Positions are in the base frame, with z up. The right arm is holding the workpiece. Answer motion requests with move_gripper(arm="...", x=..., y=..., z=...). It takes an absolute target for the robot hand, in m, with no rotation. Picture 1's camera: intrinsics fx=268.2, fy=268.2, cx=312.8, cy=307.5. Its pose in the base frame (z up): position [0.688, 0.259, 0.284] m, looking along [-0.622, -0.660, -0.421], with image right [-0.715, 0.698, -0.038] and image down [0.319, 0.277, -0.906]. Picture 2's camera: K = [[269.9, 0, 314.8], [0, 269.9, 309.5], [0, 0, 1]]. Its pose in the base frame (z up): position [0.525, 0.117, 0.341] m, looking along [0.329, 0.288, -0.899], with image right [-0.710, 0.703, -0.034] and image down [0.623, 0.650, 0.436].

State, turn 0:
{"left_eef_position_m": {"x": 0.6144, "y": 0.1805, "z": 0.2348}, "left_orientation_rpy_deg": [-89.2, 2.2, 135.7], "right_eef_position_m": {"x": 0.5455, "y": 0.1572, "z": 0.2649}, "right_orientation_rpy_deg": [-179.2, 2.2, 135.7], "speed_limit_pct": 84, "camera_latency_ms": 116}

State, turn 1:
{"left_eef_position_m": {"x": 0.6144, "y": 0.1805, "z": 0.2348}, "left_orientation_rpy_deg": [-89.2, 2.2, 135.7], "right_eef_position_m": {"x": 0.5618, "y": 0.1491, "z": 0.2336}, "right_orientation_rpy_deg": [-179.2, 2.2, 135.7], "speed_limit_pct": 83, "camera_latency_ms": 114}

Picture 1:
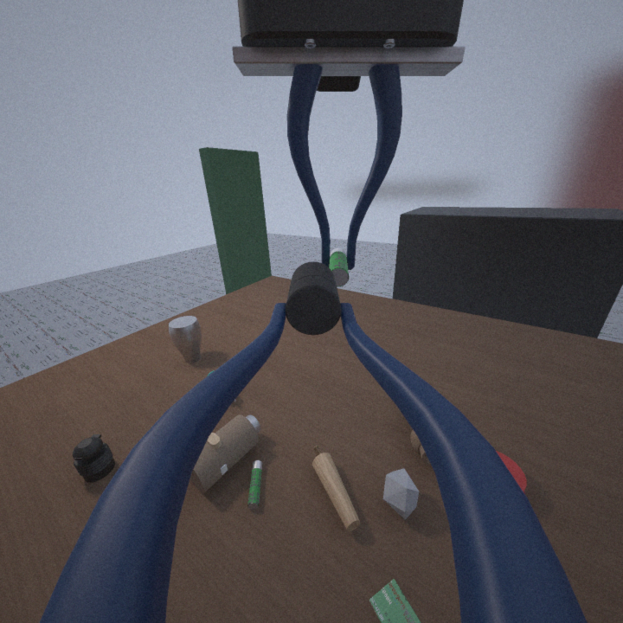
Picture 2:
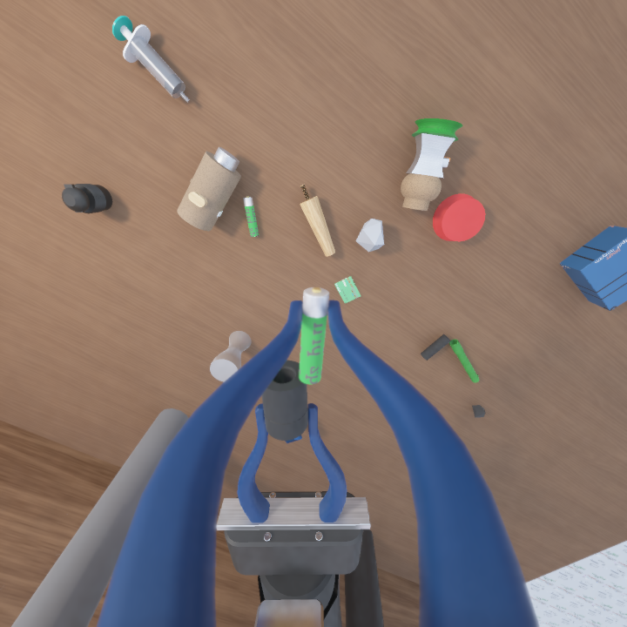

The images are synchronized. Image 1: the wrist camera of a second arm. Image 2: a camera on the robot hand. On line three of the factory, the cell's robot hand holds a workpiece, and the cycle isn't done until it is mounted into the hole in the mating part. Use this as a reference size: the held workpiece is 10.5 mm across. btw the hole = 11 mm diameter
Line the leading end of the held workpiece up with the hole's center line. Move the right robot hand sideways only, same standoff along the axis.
move_gripper(arm="right", x=0.5711, y=0.1399, z=0.2313)

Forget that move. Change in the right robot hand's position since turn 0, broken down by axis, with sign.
{"x": 0.0163, "y": -0.0081, "z": -0.0313}

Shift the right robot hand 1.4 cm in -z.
move_gripper(arm="right", x=0.5618, y=0.1491, z=0.2196)
